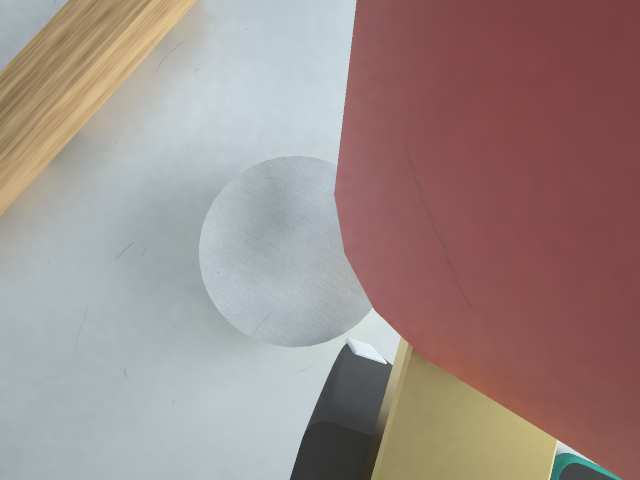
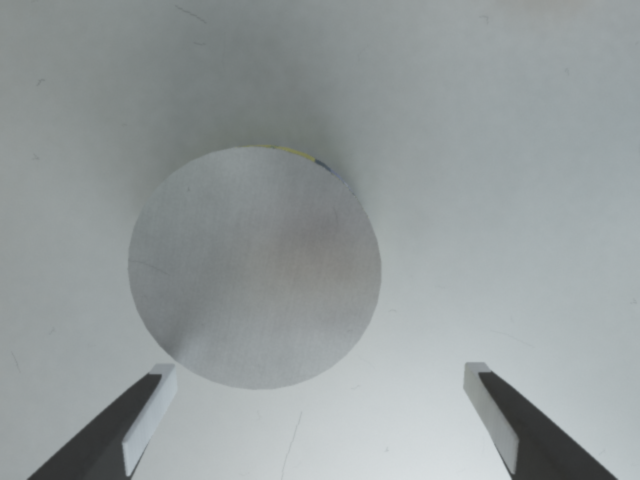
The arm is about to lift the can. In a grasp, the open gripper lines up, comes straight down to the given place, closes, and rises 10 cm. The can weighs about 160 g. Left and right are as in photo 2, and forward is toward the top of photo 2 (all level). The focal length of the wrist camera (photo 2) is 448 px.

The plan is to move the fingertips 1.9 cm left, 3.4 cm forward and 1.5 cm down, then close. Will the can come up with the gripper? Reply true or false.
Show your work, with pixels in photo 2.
Open fingertips: (131, 274) and (406, 272)
Their height above the table: 1.8 cm
Way in: clear.
The fingers overlap it by 1.7 cm from their tips.
Width at the pads: 8.4 cm
Once gripped, the pads press on it head-on.
Weight: about 160 g
Center of mass: (261, 261), 0.4 cm horizontally from the middle of where it's gripped
The pads can hold that.
Answer: true
